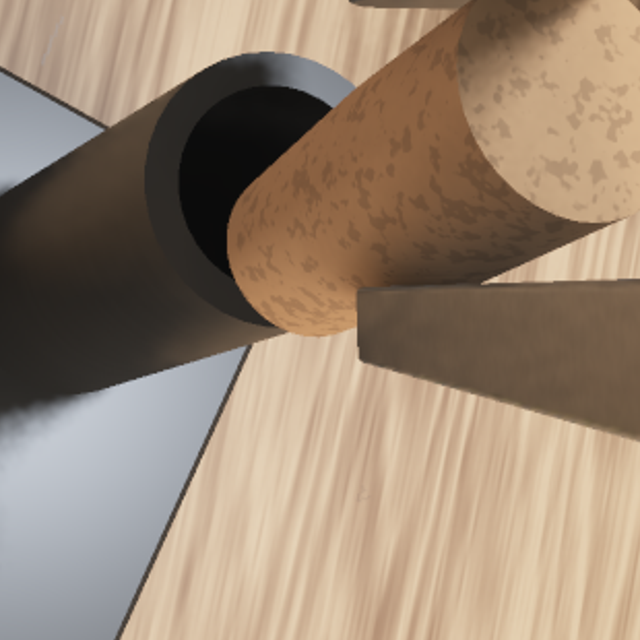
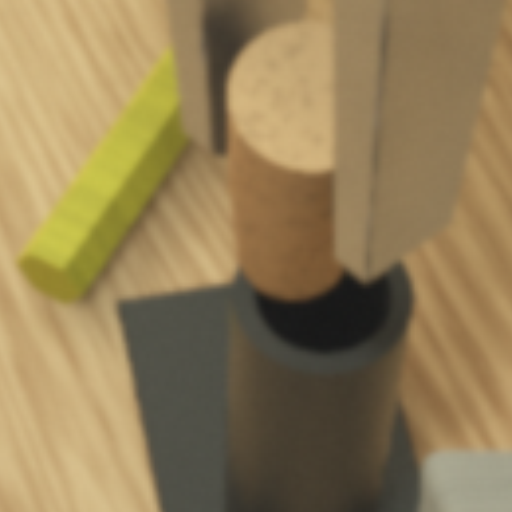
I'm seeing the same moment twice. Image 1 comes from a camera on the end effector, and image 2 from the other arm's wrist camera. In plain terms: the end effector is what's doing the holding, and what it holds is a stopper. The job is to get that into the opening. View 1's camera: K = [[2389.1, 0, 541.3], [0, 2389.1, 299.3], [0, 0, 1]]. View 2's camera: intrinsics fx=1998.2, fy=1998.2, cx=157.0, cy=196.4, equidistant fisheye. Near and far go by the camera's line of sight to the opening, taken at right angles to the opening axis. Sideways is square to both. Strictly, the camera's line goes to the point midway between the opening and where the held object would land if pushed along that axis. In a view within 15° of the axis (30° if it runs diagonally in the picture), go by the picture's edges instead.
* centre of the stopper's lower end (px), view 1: (306, 252)
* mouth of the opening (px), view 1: (279, 189)
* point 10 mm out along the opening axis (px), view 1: (328, 166)
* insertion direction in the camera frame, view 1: [-0.46, 0.12, 0.88]
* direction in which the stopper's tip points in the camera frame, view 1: [-0.53, 0.25, 0.81]
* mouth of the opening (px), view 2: (323, 294)
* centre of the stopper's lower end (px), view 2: (292, 247)
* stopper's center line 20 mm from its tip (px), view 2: (302, 172)
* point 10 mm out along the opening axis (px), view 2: (328, 247)
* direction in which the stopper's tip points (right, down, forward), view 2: [0.00, 0.43, 0.90]
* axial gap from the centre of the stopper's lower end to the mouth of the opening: 4 mm
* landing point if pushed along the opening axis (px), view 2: (290, 265)
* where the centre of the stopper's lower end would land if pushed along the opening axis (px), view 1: (287, 259)
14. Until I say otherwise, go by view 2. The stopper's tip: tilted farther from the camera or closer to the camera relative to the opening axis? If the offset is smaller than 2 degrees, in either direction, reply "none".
farther
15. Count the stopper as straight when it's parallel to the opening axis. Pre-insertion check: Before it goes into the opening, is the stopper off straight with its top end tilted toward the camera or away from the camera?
Its top end is tilted 9° toward the camera.
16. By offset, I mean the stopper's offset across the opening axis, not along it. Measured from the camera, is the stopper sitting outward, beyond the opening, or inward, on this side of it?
Outward
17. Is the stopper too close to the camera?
No.
